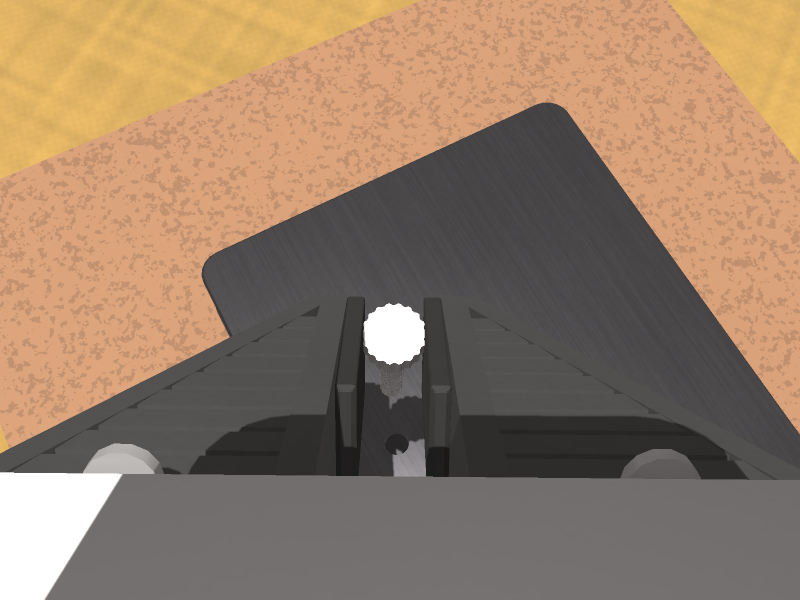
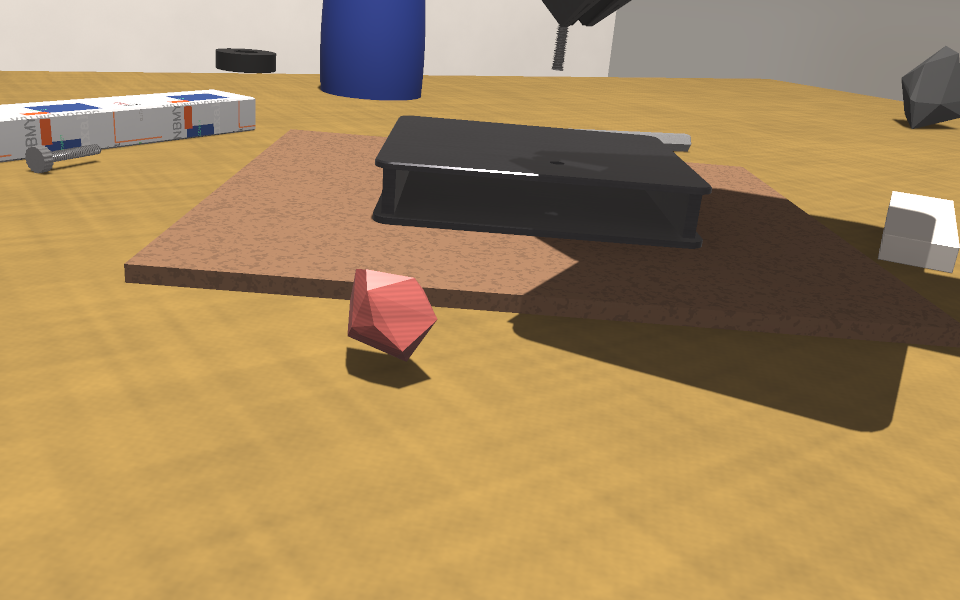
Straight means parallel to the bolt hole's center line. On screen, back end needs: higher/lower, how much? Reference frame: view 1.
Higher, 2°
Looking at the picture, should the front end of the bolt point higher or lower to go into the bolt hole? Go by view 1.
lower
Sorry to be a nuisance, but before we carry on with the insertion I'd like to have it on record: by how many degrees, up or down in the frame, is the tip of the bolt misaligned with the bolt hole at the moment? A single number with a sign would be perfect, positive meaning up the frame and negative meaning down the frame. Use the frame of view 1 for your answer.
+2°
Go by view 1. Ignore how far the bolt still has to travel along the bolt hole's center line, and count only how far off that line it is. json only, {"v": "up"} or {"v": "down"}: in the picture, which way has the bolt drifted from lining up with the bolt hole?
{"v": "up"}
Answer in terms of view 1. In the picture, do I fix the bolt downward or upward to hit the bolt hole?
Fix it downward in the picture.
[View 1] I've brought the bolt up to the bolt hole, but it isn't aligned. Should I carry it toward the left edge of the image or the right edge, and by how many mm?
The right edge, 0.9 mm
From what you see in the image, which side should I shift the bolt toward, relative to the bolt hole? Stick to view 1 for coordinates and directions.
The right
